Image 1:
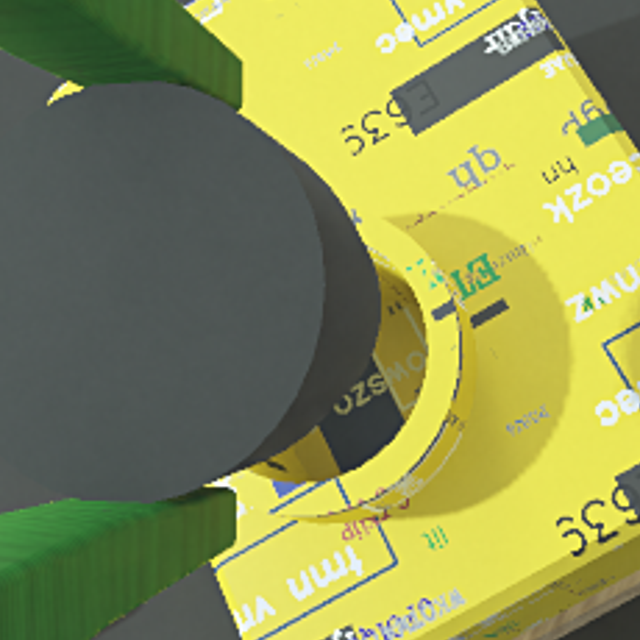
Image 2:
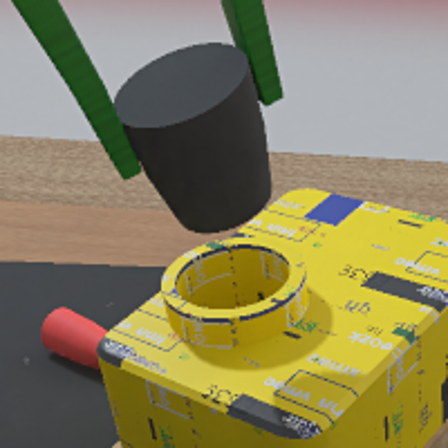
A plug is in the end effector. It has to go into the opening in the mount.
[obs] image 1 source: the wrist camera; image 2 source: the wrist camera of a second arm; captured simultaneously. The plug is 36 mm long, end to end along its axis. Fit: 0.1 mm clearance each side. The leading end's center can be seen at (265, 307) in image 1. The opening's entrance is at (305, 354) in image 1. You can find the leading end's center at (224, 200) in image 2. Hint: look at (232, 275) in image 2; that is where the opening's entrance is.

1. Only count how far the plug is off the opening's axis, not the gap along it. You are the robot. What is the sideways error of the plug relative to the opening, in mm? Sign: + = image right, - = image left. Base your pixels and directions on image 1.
+4.9 mm
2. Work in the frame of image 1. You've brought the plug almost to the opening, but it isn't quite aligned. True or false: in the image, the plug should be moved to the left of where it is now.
True
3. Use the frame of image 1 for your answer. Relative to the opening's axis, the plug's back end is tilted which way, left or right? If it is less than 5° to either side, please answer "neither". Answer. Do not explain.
neither
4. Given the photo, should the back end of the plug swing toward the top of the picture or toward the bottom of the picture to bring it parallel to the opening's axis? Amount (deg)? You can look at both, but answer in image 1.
12° up
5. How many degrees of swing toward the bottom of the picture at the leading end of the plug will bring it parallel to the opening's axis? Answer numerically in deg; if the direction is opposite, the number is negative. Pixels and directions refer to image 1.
12
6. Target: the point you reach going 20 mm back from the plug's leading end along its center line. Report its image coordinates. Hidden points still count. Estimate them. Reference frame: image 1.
(195, 297)
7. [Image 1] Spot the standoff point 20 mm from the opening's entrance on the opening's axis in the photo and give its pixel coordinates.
(245, 317)
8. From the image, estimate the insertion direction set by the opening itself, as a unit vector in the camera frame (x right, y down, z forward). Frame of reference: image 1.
[0.33, 0.32, 0.89]
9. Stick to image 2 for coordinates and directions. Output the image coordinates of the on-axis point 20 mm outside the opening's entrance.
(222, 213)
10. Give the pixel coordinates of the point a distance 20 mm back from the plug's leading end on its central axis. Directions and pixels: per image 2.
(200, 138)
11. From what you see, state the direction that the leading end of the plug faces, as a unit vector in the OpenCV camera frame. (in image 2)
[0.37, 0.68, 0.63]
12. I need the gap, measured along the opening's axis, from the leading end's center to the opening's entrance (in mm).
26.4
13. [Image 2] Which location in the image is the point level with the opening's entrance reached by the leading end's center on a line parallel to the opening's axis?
(237, 284)
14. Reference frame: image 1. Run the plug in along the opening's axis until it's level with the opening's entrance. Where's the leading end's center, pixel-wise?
(341, 357)
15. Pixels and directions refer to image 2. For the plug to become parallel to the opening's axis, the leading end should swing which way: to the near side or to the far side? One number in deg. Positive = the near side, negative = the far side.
7
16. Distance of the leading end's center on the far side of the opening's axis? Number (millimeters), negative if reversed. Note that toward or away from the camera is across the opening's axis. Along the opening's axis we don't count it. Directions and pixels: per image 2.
-4.8
